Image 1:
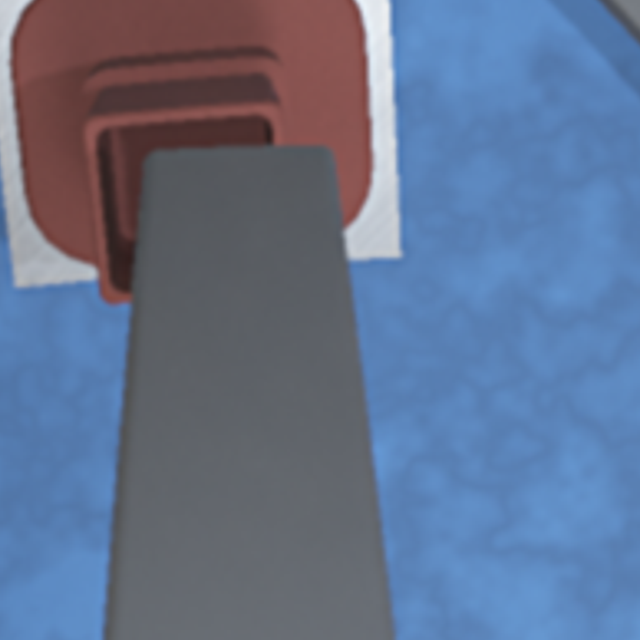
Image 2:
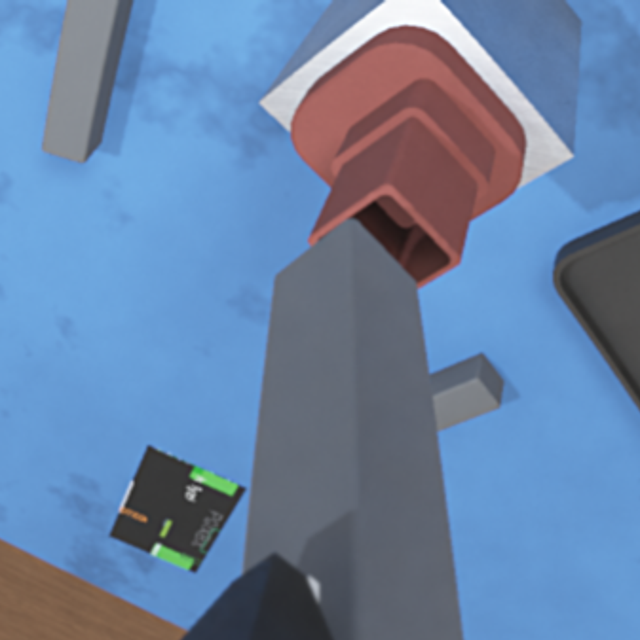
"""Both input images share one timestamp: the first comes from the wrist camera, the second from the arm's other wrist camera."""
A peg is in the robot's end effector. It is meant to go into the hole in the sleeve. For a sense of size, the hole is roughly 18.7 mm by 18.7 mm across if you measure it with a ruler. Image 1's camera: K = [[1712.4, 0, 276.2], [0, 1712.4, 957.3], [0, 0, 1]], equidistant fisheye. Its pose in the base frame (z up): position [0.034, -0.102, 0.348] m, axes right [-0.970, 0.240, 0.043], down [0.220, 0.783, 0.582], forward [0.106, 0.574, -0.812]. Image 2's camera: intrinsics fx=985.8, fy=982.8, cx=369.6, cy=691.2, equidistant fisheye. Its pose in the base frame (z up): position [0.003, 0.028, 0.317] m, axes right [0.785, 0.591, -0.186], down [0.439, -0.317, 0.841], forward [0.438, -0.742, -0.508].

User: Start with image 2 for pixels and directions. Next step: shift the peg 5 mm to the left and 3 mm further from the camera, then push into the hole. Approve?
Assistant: No. That move goes the wrong way. Tilt the peg's back end 9° to the left and 12° further from the camera, pivoting on its tip. Move the peg 5 mm to the right and 3 mm further from the camera. Then slide it straight in.
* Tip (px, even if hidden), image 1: (242, 226)
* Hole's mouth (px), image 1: (189, 204)
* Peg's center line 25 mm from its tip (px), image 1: (244, 351)
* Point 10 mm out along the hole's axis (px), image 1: (189, 221)
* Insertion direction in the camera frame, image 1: [-0.04, -0.58, 0.81]
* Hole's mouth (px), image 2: (383, 251)
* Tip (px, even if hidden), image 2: (345, 280)
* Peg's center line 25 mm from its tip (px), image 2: (346, 352)
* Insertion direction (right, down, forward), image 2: [0.19, -0.84, 0.51]
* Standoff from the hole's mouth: 16 mm
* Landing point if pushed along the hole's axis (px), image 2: (363, 233)
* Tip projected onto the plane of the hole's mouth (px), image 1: (238, 198)
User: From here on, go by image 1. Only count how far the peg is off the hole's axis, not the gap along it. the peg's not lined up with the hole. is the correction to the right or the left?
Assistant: to the left
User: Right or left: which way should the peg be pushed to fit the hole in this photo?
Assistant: It should be pushed to the left.
